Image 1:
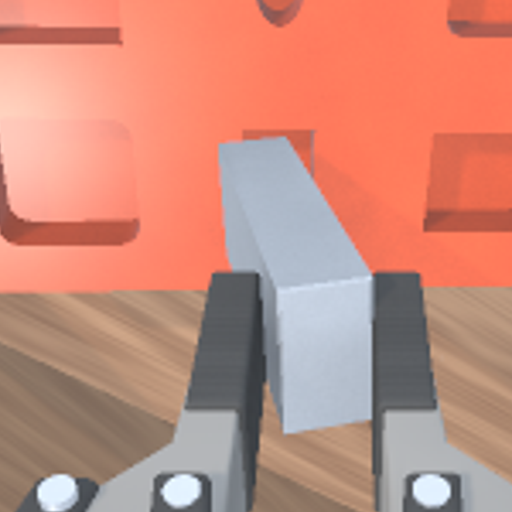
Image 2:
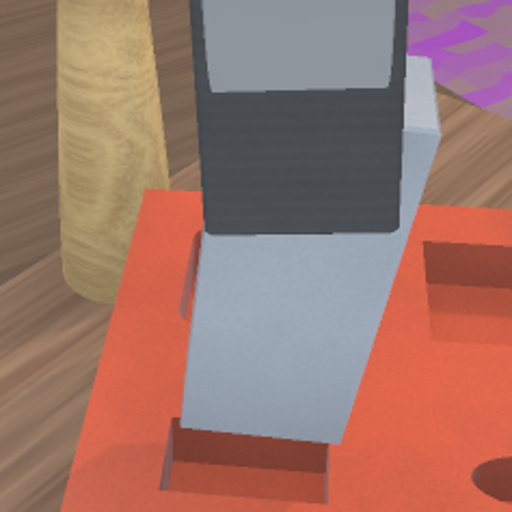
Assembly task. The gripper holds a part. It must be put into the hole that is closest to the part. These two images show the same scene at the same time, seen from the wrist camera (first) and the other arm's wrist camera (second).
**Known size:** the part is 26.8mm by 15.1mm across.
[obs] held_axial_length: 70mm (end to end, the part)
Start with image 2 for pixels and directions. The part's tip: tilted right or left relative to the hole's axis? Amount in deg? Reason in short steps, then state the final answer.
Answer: Tip at [261, 399]
30 mm back along its center line: [285, 287]
If it were straight, that would be at [265, 264]
The difference has a component of 19.9 px right
At about 6.54 px/mm, that's 19.9 / 6.54 = 3.0 mm
Its tail end leans asin(3.0 / 30) = 6° that way, so its tip points left
Answer: Left, 6 deg
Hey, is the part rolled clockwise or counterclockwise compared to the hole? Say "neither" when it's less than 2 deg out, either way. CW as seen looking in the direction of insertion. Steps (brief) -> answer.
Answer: Across its tip, its midline runs from [186, 391] to [335, 407]
Matched to the hole, that would run from [186, 388] to [335, 410]
So it's rolled about 3° counterclockwise
Answer: Counterclockwise
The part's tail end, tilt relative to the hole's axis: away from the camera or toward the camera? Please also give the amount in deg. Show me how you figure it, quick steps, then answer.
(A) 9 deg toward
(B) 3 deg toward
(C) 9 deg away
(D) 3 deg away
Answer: Tip at [261, 399]
30 mm back along its center line: [285, 287]
If it were straight, that would be at [265, 264]
The difference has a component of 19.9 px toward the camera
At about 4.15 px/mm, that's 19.9 / 4.15 = 4.8 mm
Its tail end leans asin(4.8 / 30) = 9° that way, so its tip points away from the camera
Answer: A
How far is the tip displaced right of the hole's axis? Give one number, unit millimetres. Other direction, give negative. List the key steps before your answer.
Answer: Tip at [261, 399], hole at [246, 458]
Gap along the axis ≈ 9.2 mm
Pushed straight in, it lands at [259, 436]
Its miss has a component of 12.4 px right
Scale that way ≈ 5.74 px/mm
Offset = 12.4 / 5.74 = 2.2 mm
Answer: 2.2
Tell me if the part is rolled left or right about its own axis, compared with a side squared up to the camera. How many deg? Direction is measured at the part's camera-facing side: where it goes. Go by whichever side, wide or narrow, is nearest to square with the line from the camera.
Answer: Right, 9 deg
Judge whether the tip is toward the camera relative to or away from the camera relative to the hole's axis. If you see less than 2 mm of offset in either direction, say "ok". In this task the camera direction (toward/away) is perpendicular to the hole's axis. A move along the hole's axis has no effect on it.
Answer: Away
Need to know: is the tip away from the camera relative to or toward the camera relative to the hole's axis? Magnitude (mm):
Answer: Away, 5.3 mm
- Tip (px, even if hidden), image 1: [255, 195]
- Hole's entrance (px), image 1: [278, 184]
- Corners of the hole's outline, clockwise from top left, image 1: [241, 129], [314, 129], [311, 235], [243, 236]
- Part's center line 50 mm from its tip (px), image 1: [301, 298]
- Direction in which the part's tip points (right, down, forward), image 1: [-0.25, -0.41, 0.88]
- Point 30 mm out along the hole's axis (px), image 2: [249, 330]
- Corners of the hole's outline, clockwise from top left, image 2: [171, 416], [329, 429], [328, 504], [158, 490]
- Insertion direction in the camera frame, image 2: [0.01, 0.81, 0.59]
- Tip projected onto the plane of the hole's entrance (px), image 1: [255, 177]
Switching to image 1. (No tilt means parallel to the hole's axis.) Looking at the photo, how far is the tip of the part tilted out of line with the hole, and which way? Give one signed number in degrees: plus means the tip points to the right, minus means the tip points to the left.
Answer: -9°
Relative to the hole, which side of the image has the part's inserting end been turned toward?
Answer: Left
